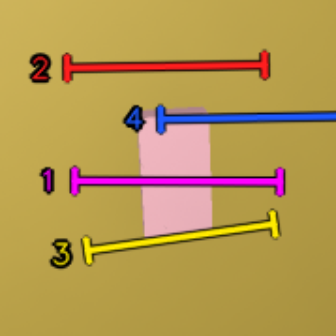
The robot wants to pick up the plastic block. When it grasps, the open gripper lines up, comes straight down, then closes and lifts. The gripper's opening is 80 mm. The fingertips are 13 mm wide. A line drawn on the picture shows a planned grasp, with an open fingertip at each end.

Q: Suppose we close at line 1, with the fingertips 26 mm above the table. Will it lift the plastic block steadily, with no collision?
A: No
